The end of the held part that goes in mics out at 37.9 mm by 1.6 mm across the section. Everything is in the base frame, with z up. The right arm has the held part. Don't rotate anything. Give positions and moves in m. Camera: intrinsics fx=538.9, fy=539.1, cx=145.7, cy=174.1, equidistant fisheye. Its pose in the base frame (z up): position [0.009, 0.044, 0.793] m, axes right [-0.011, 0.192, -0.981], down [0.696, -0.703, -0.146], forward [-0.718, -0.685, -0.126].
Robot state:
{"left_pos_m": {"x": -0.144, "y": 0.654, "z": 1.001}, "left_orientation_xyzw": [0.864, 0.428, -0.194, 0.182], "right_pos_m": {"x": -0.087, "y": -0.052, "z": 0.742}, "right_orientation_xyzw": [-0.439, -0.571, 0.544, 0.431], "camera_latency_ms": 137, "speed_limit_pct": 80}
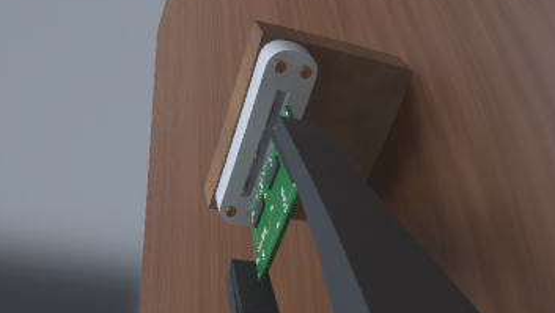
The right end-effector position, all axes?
{"x": -0.087, "y": -0.052, "z": 0.742}
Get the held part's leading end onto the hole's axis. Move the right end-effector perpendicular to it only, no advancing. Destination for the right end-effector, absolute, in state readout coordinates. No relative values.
{"x": -0.087, "y": -0.052, "z": 0.742}
